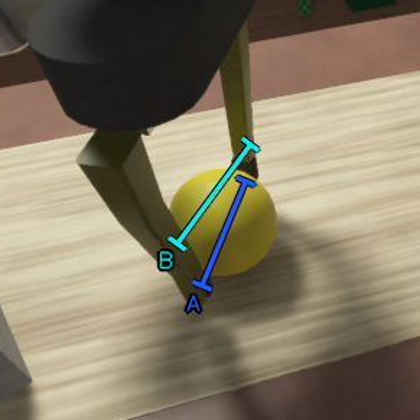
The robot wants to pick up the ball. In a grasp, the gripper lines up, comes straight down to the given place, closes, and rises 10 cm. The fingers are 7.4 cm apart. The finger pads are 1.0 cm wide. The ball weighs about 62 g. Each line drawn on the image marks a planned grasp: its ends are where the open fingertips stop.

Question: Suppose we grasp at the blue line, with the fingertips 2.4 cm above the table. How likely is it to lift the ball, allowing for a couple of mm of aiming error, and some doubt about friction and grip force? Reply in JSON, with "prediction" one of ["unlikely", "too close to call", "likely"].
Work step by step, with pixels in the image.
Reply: Open fingertips: (201, 285) and (245, 181)
Way in: clear.
The fingers overlap it by 3.4 cm from their tips.
Width at the pads: 5.8 cm
Once gripped, the pads press on it head-on.
Weight: about 62 g
Center of mass: (223, 221), 0.1 cm horizontally from the middle of where it's gripped
The pads can hold that.
Answer: {"prediction": "likely"}
